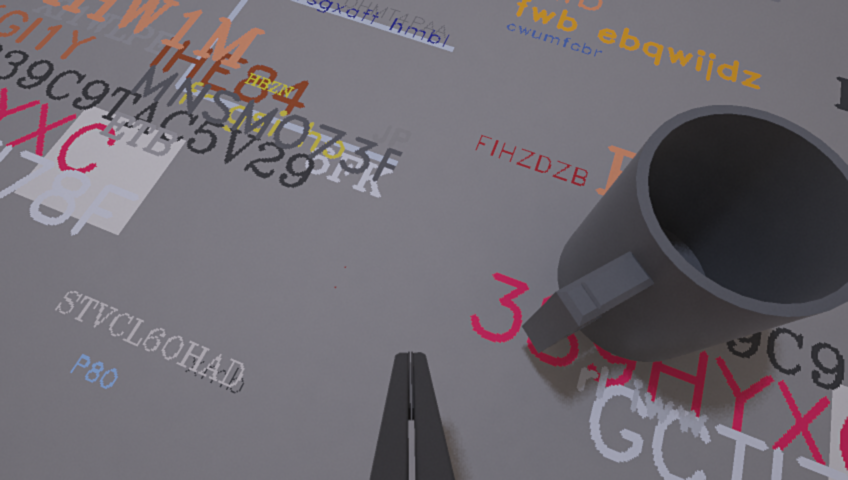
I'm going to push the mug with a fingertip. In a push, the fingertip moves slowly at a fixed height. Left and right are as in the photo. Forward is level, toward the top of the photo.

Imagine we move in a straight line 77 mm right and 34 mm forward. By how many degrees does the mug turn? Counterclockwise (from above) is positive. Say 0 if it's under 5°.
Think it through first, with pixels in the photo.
The push goes from (410, 357) to (654, 251).
In the photo, it goes mostly right.
The center of mass is at (661, 263). Projected to the push's height, it's at (705, 232).
The push's line passes through the center of mass.
Pushing right, through the center of mass, slides it with almost no turn.
Answer: 0

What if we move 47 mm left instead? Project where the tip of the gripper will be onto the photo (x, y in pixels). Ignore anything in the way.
(246, 356)
